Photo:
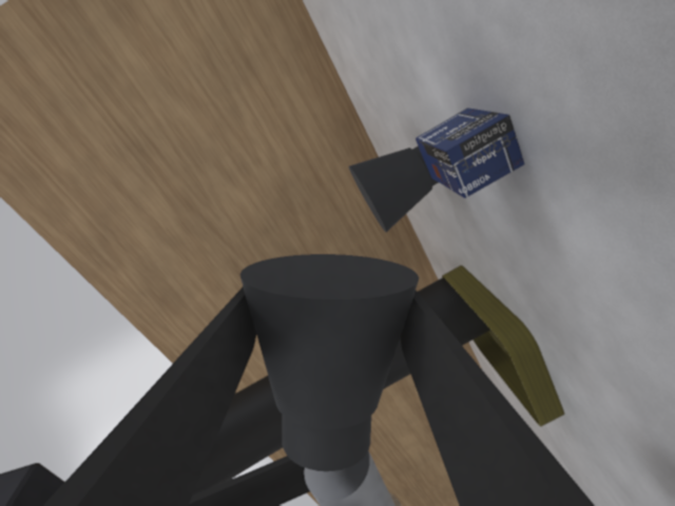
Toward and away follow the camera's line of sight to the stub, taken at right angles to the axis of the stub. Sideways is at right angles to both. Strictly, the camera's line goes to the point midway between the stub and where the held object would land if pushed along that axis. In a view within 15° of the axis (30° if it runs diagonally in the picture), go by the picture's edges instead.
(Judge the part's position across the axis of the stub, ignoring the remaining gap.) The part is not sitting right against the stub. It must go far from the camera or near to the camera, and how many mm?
Near to the camera, by 2 mm.
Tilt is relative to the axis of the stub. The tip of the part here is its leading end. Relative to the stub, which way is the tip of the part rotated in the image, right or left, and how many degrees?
Left, 26.0 degrees
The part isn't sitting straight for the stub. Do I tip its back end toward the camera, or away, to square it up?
Toward
